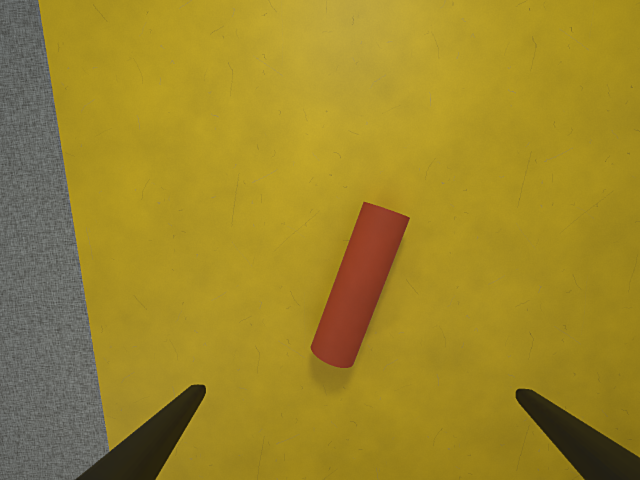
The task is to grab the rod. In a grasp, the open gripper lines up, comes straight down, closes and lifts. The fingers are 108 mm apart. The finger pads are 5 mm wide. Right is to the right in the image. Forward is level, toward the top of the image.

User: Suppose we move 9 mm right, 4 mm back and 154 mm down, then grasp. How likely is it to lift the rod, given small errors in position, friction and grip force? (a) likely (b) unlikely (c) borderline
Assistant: c

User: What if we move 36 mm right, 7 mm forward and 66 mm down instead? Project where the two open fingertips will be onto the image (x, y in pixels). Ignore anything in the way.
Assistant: [314, 309] and [512, 310]

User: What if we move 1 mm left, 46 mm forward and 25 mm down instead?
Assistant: [223, 252] and [485, 252]

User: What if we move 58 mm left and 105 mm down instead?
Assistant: [181, 299] and [338, 299]

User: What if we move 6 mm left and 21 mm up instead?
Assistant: [159, 431] and [538, 438]

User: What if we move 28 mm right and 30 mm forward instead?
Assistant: [281, 309] and [606, 311]

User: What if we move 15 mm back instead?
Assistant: [208, 427] and [511, 433]
